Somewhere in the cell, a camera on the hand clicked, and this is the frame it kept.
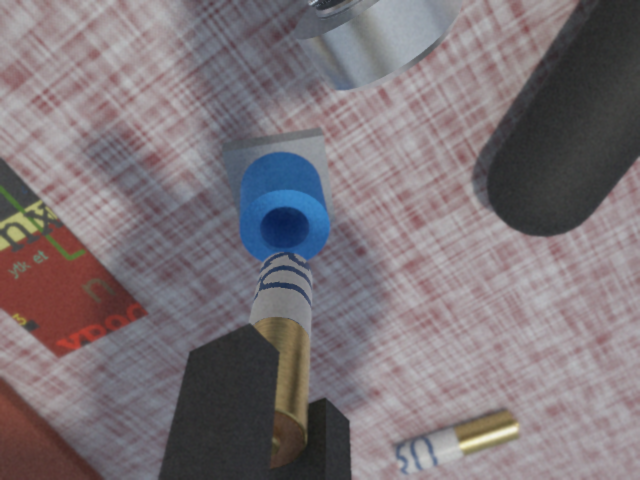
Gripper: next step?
Swing the held battery's rear end 6° right and 9° away from the camera, pivoting on its leading end. Shift the held battery 0.6 mm right and 0.6 mm away from the camera. Then guide it straight in.
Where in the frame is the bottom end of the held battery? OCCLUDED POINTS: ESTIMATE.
[286, 274]
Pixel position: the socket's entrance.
[285, 229]
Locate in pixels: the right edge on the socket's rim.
[309, 227]
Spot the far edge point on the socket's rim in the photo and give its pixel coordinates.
[286, 250]
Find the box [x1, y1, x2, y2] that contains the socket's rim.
[260, 208, 309, 250]
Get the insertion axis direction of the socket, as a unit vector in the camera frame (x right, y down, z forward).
[-0.10, -0.55, 0.83]
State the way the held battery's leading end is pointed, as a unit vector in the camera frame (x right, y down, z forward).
[0.01, -0.43, 0.90]
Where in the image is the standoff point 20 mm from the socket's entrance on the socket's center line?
[289, 285]
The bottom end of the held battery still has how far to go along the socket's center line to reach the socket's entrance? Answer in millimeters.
17.5 mm
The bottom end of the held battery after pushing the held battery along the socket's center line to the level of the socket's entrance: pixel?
[282, 227]
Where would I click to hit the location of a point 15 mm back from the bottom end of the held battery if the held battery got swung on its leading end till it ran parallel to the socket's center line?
[290, 326]
